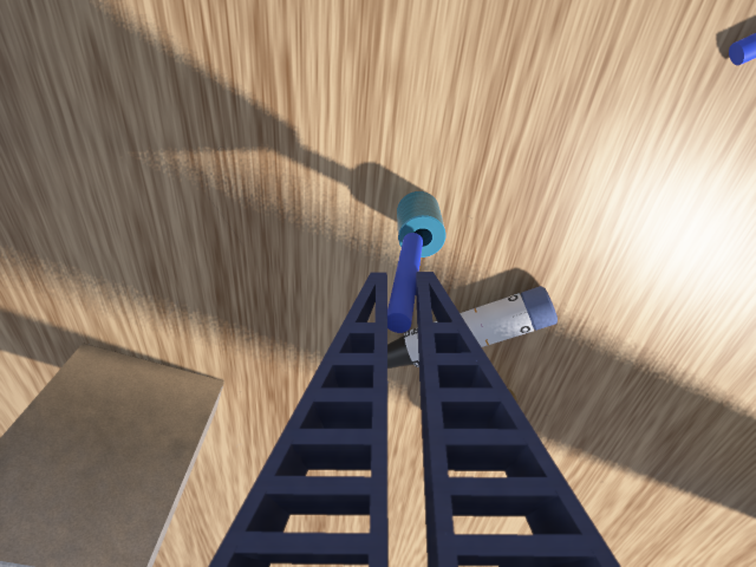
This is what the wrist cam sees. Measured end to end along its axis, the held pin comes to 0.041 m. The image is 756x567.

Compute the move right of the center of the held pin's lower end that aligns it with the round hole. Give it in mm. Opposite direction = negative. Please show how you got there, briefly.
Tip at x=412, y=241, round hole at x=422, y=237
Gap along the axis ≈ 2.5 mm
Pushed straight in, it lands at x=412, y=238
Its miss has a component of 9.5 px left
Scale that way ≈ 3.05 px/mm
Offset = 9.5 / 3.05 = 3.1 mm
So: 3.1
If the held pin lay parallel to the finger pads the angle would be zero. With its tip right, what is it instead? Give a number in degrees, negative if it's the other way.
8
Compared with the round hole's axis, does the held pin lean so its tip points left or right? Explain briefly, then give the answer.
Tip at x=412, y=241
30 mm back along its center line: x=402, y=296
If it were straight, that would be at x=418, y=296
The difference has a component of 15.9 px left
At about 3.75 px/mm, that's 15.9 / 3.75 = 4.2 mm
Its tail end leans asin(4.2 / 30) = 8° that way, so its tip points right
So: Right
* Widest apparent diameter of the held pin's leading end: 20 px
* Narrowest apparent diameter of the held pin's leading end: 17 px
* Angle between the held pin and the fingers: 19 degrees
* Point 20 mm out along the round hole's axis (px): x=426, y=270
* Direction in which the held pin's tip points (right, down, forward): [0.16, -0.57, 0.80]
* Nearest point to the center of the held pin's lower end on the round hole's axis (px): x=422, y=241
